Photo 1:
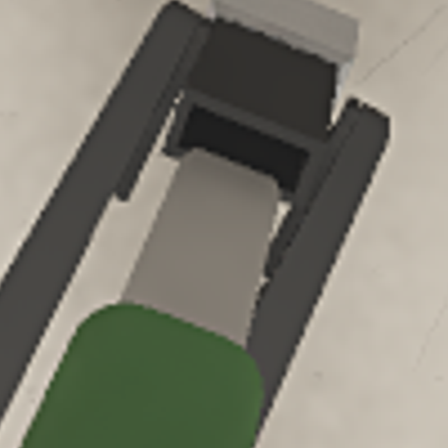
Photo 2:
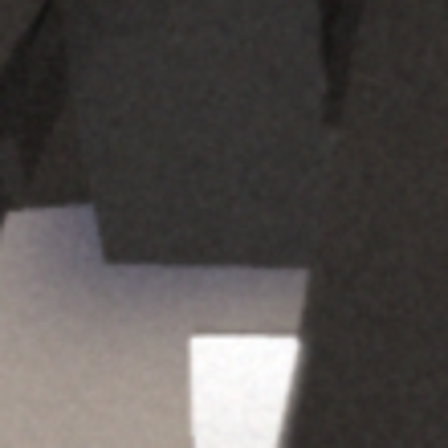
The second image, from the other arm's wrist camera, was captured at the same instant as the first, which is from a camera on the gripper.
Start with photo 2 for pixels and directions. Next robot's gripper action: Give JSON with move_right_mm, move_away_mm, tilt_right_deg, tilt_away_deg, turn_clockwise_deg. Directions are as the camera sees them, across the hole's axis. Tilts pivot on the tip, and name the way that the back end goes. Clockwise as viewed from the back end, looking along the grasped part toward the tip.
{"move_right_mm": -0.3, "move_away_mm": 0.2, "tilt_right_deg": 0, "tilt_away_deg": 0, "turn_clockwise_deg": 0}
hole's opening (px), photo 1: x=243, y=149
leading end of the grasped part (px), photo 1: x=234, y=167
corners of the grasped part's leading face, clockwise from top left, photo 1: x=195, y=147, x=275, y=179, x=272, y=188, x=192, y=156
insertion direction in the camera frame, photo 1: [0.02, -0.44, 0.90]
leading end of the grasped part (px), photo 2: x=256, y=334
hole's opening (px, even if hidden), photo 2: x=237, y=233
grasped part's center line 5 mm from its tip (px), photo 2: x=264, y=389
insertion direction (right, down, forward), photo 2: [-0.07, -0.89, -0.45]
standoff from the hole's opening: 0.85 cm
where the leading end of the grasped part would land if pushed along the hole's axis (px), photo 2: x=242, y=234
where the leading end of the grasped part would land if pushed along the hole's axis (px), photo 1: x=240, y=148
